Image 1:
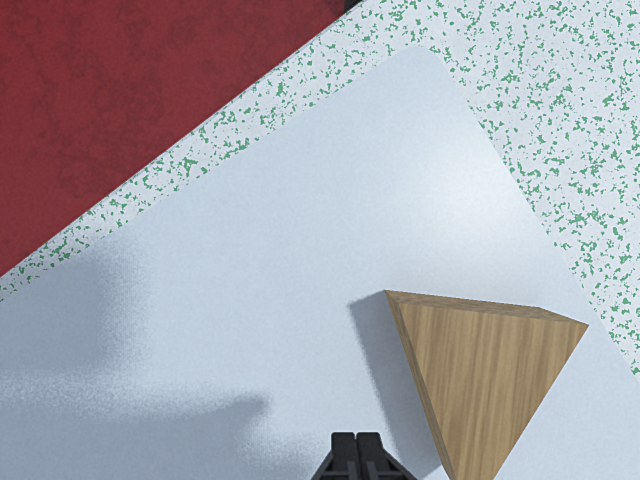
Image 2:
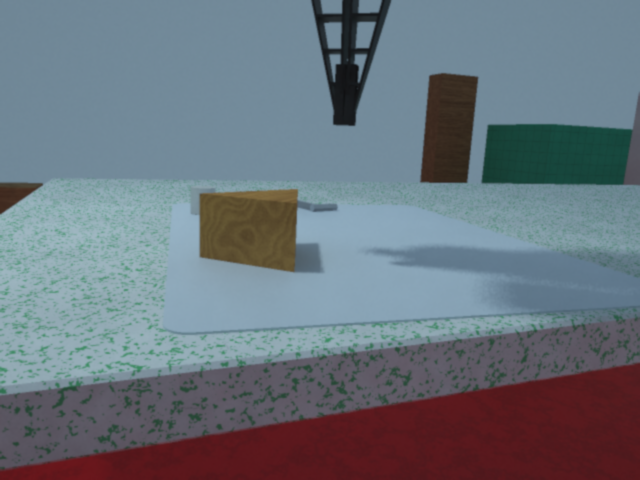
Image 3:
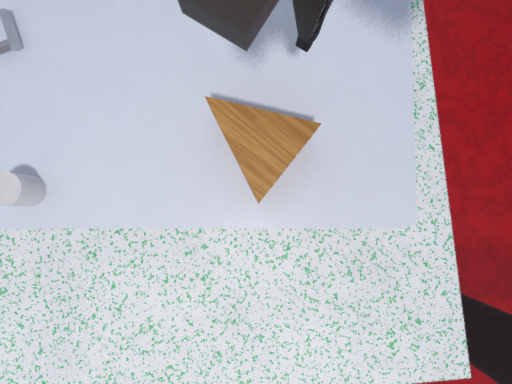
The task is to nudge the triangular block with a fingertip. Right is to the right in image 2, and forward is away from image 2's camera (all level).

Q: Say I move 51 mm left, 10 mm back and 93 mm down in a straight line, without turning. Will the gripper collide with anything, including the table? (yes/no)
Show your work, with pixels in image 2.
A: Path of the gripper's tip: [344, 125] to [253, 276]
Height above the table: 86 mm to -8 mm
After 52 mm, a finger hits the triangular block at [297, 198].
Answer: yes
